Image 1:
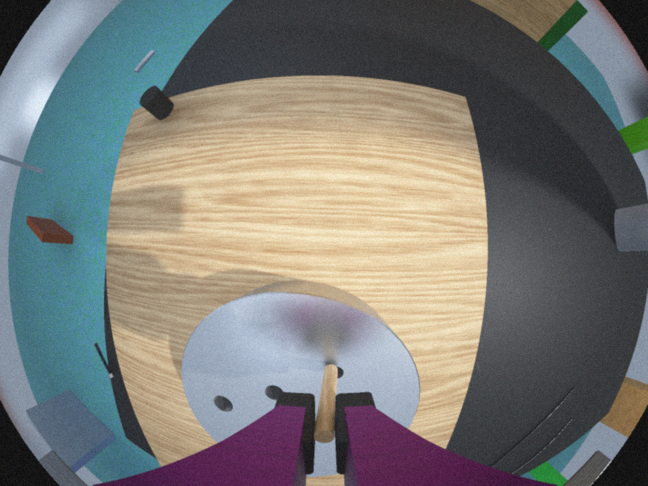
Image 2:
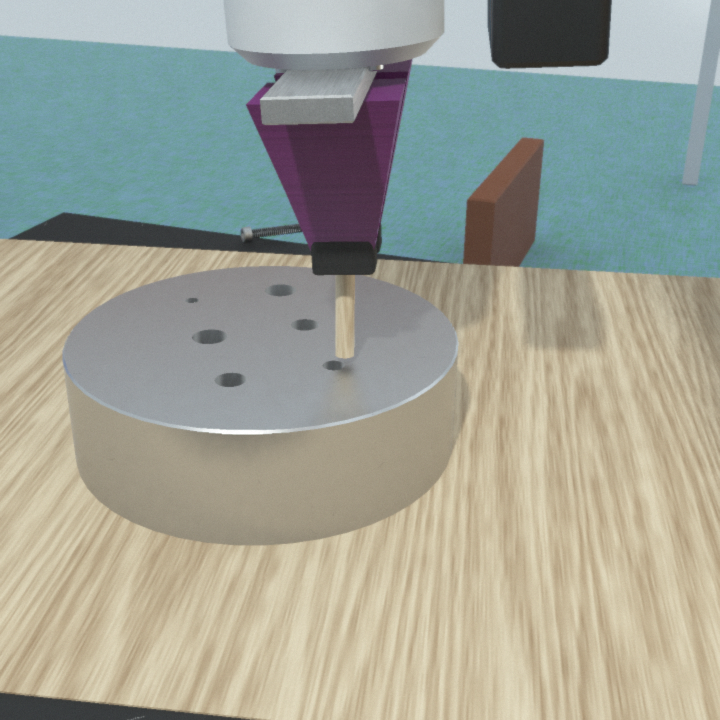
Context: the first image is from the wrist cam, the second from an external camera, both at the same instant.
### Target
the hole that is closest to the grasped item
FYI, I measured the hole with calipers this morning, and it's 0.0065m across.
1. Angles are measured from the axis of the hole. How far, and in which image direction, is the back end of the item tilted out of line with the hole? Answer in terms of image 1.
4° to the left

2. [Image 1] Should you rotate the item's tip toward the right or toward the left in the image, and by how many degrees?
Toward the left, 4°

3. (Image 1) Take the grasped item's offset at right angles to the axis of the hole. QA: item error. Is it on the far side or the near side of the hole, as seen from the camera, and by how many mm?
Near side, 3.2 mm

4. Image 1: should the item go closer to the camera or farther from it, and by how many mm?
farther from the camera, 3.2 mm

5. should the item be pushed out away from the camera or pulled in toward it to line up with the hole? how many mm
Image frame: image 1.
pushed out away from the camera, 3.2 mm

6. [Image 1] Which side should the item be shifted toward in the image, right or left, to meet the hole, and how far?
Right, 2.3 mm
